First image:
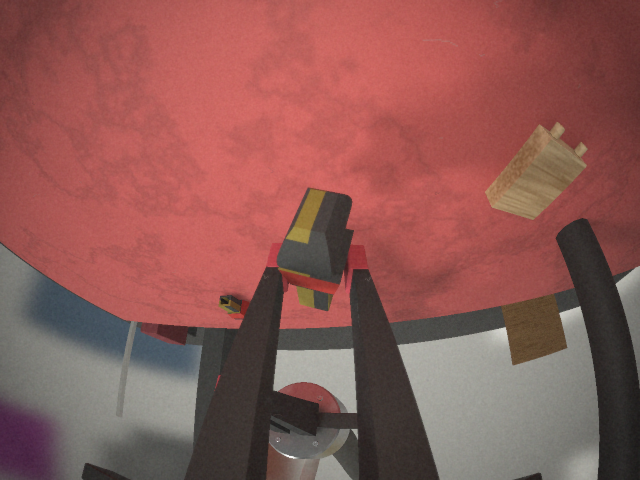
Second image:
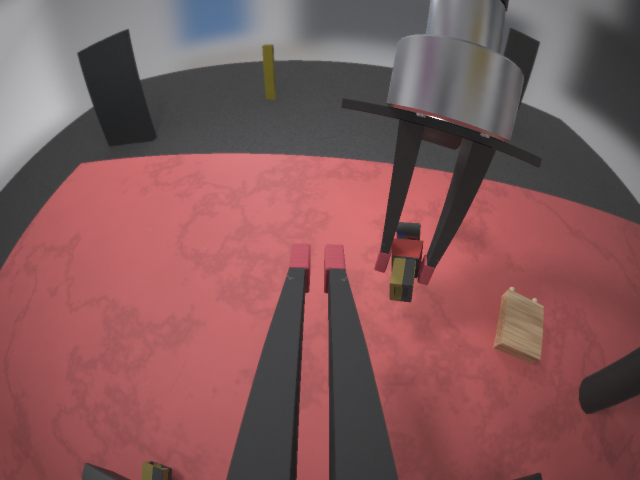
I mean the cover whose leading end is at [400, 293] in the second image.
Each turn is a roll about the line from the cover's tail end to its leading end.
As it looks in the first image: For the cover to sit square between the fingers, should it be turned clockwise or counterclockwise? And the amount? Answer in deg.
15° counterclockwise
